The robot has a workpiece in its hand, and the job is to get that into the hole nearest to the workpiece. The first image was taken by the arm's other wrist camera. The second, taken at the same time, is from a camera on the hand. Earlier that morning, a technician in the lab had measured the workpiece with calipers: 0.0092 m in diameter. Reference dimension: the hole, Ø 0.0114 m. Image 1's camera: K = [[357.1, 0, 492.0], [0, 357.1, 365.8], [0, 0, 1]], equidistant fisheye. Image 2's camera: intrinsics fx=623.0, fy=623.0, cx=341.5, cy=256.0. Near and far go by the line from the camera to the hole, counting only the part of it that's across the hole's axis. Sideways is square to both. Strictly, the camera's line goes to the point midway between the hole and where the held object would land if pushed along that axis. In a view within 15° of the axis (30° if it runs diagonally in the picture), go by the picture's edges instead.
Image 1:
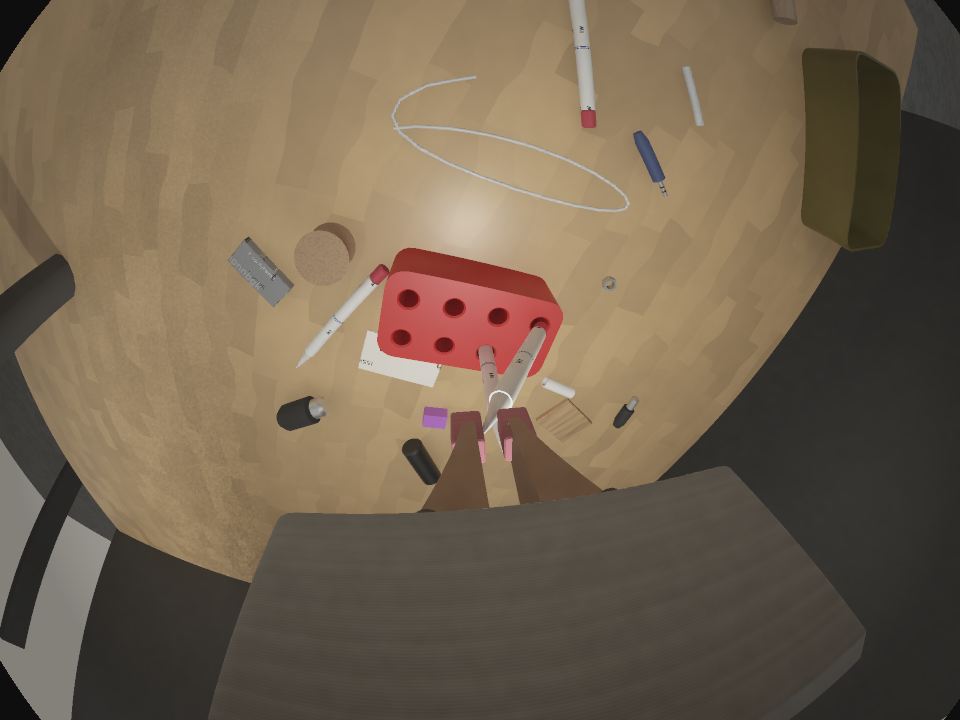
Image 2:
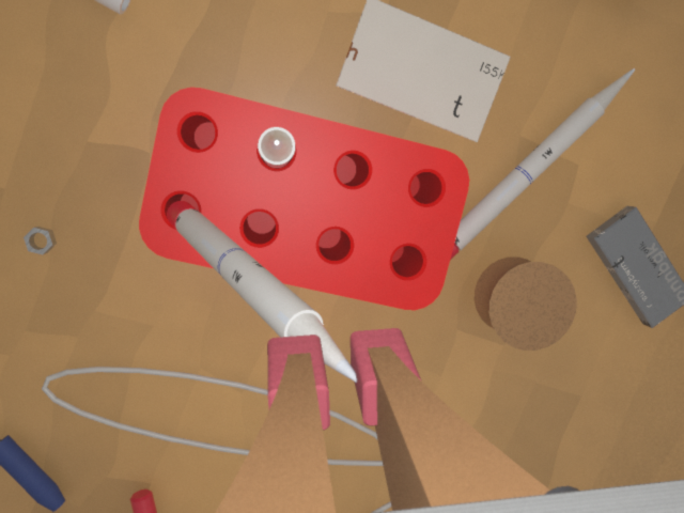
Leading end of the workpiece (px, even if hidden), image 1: (541, 328)
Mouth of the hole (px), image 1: (539, 326)
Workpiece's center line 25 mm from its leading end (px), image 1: (533, 341)
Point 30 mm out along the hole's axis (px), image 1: (552, 354)
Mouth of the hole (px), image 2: (181, 210)
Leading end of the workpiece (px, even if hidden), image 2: (179, 213)
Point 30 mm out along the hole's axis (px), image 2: (165, 217)
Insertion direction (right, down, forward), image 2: [-0.10, -0.14, 0.98]
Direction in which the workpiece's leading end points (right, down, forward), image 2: [-0.50, -0.32, 0.81]
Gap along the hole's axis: 3.7 mm
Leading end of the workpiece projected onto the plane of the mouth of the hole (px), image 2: (181, 212)
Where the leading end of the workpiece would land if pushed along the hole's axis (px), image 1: (539, 325)
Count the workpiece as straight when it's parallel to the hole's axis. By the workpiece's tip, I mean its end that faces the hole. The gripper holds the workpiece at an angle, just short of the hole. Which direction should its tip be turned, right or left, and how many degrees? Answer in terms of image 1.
Left, 15 degrees
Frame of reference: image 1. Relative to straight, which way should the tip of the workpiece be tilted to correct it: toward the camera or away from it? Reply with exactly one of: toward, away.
toward
